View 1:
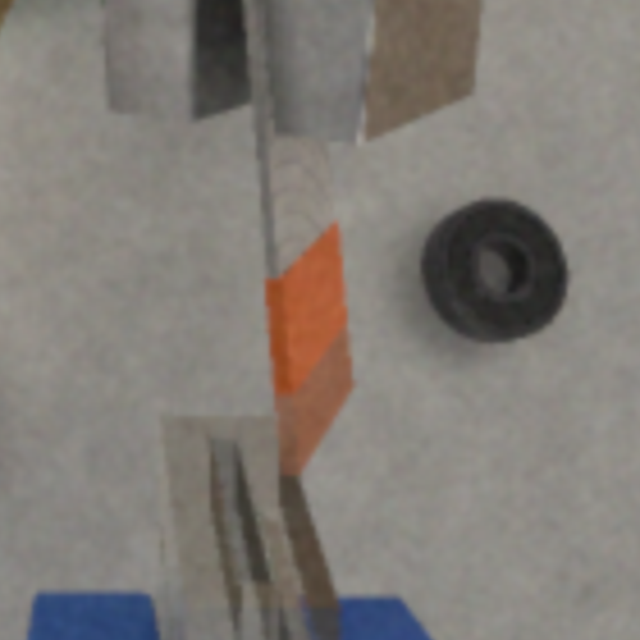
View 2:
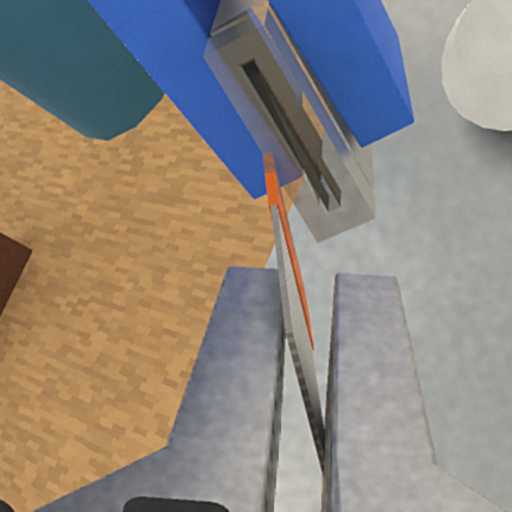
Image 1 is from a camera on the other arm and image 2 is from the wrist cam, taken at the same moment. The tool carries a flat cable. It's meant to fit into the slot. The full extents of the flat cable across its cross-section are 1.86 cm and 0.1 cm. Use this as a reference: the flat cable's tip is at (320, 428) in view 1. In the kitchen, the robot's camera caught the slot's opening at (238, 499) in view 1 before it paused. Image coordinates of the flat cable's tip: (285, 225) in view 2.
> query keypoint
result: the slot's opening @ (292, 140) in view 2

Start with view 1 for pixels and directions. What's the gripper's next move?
Swing the flat cable's rear end 6° to the right and 5° nearer to the camera, pivoting on its leading end. Twist it 17° anticlockwise, as seen from its rear end. Shift the flat cable 4.4 mm to the left and 8.9 mm nearer to the camera. Then guide it straight in.
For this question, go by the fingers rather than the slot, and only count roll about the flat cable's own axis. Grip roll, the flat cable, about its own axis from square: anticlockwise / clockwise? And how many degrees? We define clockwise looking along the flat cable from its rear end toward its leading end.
Anticlockwise, 13°
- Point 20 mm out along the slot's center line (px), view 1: (243, 113)
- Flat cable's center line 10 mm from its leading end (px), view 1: (304, 247)
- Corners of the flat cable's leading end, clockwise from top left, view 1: (337, 387), (353, 387), (299, 476), (281, 475)
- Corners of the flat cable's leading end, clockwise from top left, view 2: (262, 154), (271, 152), (305, 291), (297, 293)
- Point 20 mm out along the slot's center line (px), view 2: (281, 242)
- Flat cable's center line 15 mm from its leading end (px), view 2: (296, 312)
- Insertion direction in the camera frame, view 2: [0.07, -0.50, 0.86]
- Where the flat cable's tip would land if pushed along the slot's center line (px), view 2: (285, 221)
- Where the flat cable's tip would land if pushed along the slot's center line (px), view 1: (320, 442)
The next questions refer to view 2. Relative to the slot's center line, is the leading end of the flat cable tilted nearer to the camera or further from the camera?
Nearer
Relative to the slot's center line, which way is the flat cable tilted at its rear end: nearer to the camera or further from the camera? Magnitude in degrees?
Further, 2°
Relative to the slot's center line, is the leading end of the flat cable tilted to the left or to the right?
Left
